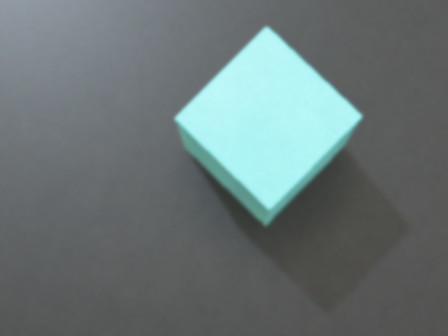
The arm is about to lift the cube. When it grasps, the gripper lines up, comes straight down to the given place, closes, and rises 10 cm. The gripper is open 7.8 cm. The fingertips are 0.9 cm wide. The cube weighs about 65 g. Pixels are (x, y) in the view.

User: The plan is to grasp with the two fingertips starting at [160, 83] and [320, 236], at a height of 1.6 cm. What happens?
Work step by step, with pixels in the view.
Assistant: Way in: clear.
The fingers overlap it by 2.6 cm from their tips.
Width at the pads: 4.1 cm
Once gripped, the pads press on it head-on.
Weight: about 65 g
Center of mass: [266, 133], 1.2 cm horizontally from the middle of where it's gripped
The pads can hold that.
Answer: It's held firmly, and lifts cleanly.
